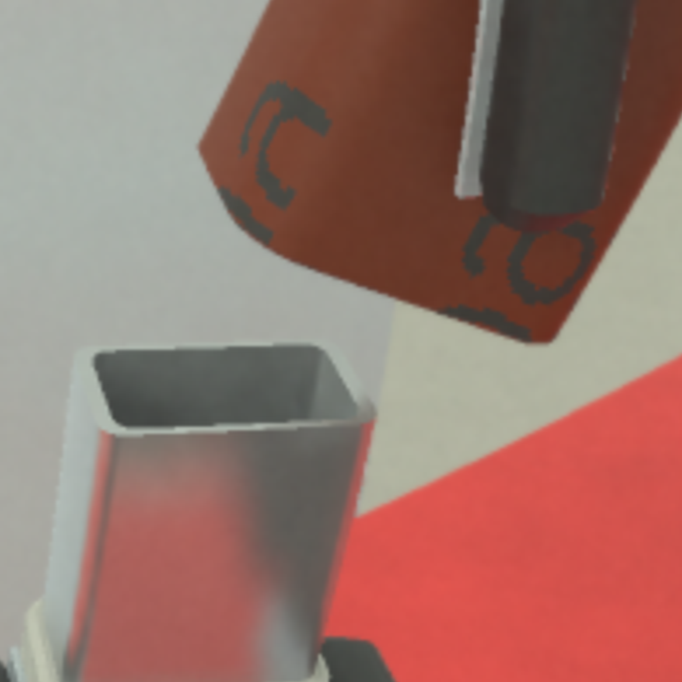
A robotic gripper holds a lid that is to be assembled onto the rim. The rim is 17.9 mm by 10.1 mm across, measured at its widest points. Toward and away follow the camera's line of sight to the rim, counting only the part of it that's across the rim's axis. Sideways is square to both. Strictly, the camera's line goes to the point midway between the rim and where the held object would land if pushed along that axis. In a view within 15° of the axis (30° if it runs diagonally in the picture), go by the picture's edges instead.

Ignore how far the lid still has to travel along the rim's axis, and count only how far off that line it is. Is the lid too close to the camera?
No.

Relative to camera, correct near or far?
Near

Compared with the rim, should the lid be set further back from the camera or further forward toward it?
Further forward

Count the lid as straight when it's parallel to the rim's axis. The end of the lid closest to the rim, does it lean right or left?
It leans left.

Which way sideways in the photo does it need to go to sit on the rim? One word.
left

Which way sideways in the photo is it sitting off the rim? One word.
right
